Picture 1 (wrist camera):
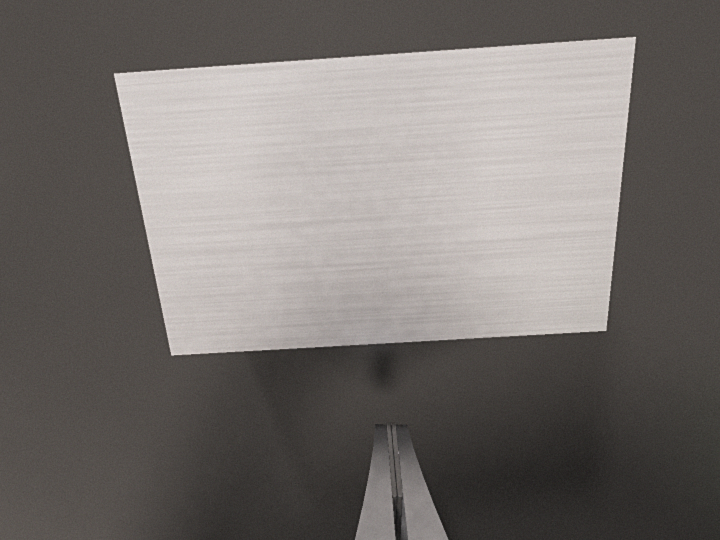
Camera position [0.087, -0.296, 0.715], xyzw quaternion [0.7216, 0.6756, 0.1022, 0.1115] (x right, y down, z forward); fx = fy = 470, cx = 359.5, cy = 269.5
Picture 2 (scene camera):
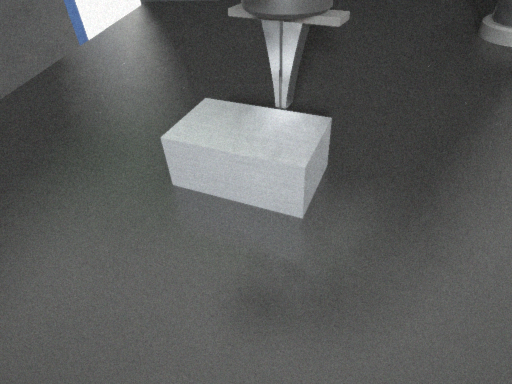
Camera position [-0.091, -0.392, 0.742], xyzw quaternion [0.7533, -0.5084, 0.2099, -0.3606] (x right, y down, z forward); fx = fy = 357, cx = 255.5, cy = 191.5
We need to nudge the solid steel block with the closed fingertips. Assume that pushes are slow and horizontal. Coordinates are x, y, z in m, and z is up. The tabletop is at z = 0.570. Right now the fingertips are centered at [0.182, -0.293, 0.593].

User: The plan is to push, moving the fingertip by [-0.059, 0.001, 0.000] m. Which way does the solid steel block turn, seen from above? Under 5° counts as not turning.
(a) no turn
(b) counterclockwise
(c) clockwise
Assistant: a

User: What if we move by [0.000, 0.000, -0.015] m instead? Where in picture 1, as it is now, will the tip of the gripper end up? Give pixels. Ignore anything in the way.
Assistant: [387, 415]
